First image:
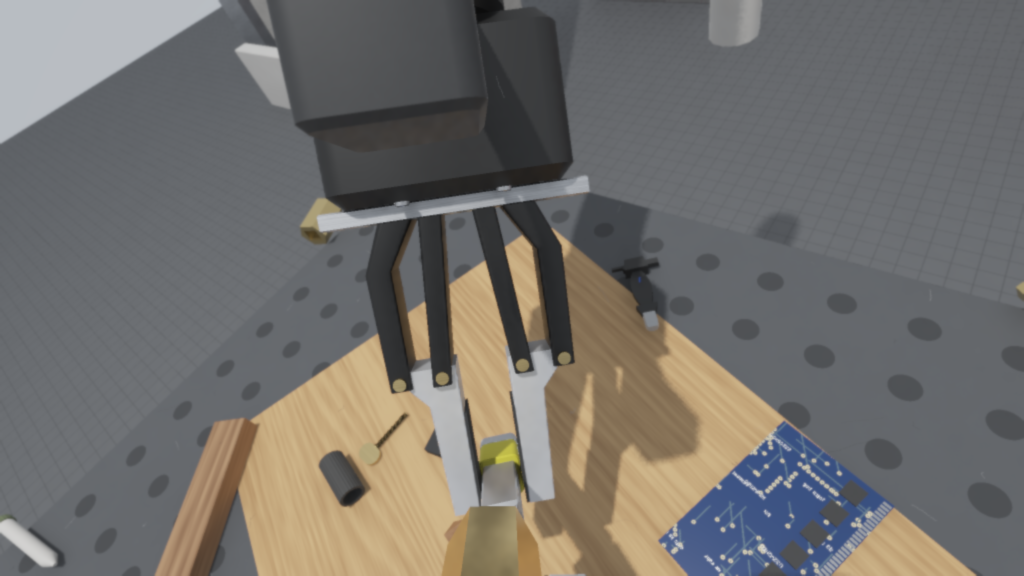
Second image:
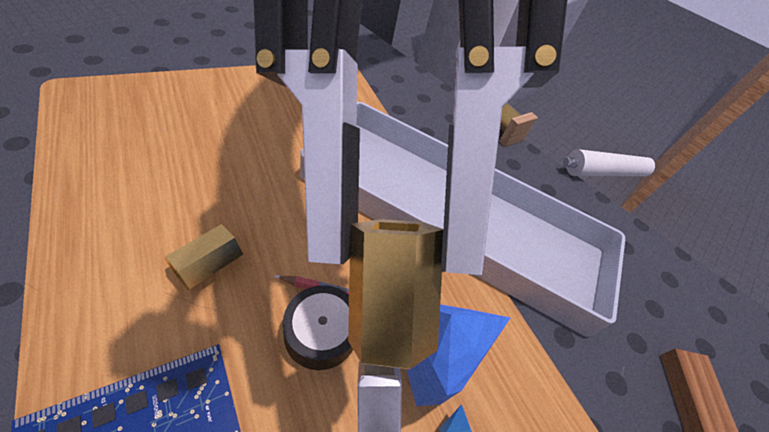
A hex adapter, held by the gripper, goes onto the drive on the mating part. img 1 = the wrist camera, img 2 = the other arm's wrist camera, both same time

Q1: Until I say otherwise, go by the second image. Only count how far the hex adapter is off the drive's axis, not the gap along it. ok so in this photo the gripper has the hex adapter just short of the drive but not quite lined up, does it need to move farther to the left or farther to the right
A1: farther to the left
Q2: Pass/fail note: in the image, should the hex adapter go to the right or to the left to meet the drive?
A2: To the left
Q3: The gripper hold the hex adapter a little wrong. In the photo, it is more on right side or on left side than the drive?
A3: Right side
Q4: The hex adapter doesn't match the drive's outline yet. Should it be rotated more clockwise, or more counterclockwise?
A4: It should be rotated more counterclockwise.
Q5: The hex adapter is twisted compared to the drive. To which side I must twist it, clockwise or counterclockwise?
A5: Counterclockwise
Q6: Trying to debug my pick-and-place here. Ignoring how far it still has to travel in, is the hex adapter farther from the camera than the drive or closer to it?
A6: Farther
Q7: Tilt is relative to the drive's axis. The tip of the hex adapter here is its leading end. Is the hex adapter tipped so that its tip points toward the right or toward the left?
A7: Its tip points toward the left.
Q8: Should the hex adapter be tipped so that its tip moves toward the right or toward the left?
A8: Its tip should move toward the right.
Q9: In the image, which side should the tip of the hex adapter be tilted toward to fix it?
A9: Right
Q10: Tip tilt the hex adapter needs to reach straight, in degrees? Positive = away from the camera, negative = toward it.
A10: +3°
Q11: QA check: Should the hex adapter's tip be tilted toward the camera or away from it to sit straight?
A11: The tip should be tilted 3° away from the camera.
